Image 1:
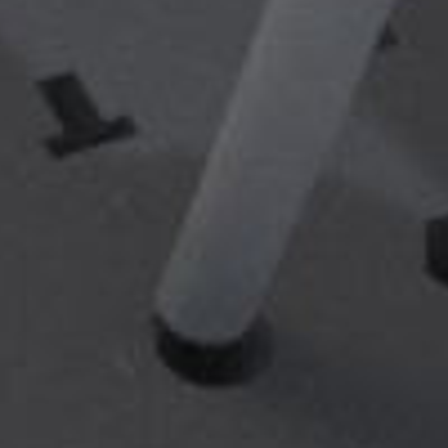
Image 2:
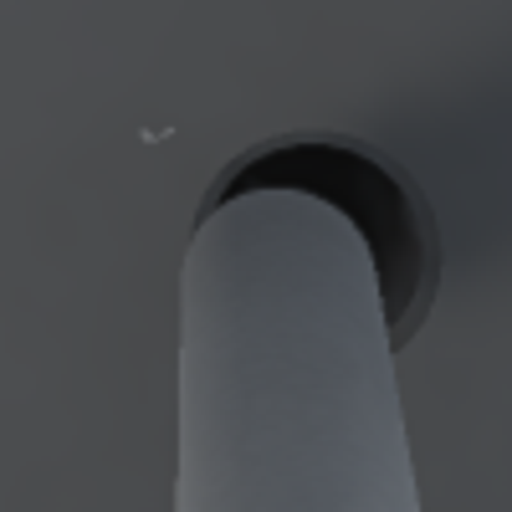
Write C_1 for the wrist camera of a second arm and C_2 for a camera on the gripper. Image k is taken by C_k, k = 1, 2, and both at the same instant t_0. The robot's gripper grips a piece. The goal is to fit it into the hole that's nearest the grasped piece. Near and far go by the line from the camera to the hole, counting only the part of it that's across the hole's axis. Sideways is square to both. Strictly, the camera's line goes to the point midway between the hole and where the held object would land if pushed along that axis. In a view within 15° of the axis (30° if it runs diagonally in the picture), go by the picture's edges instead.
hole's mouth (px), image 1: (211, 338)
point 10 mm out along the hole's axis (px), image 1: (238, 277)
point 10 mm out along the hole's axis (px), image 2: (325, 314)
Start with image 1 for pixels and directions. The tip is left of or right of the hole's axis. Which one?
left
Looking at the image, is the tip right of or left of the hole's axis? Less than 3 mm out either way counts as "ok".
ok
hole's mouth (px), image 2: (315, 255)
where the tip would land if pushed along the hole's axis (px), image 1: (195, 327)
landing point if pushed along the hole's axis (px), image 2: (276, 264)
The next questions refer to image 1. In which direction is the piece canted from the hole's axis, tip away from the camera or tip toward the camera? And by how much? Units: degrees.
toward, 1 deg
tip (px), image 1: (205, 305)
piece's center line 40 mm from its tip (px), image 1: (327, 10)
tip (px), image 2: (279, 285)
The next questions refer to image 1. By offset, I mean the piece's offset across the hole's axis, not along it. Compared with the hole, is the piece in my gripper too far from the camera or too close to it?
It's too far from the camera.
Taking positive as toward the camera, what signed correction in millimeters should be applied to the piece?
+0.7 mm
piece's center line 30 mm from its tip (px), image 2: (295, 487)
